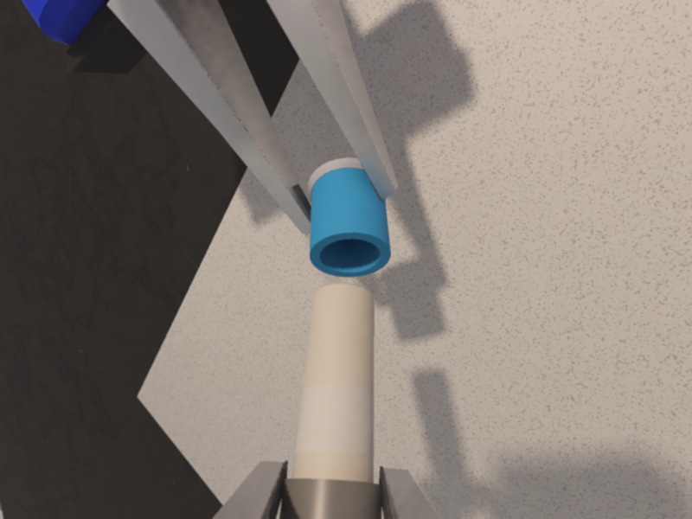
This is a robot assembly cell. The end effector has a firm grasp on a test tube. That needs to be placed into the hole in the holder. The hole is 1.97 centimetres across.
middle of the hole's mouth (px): (350, 256)
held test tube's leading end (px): (343, 296)
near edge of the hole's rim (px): (350, 238)
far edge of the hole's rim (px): (350, 272)
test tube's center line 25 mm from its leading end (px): (338, 381)
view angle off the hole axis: 57°
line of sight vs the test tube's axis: 62°
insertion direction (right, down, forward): [-0.02, -0.84, 0.54]
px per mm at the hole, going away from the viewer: 1.7
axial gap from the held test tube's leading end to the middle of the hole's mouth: 14.1 mm
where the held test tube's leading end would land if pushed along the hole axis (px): (342, 257)

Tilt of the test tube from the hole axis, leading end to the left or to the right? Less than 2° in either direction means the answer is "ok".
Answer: right

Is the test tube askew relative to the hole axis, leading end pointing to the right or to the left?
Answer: right

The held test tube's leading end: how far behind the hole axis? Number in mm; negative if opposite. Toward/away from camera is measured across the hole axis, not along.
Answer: -0.1
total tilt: 4°
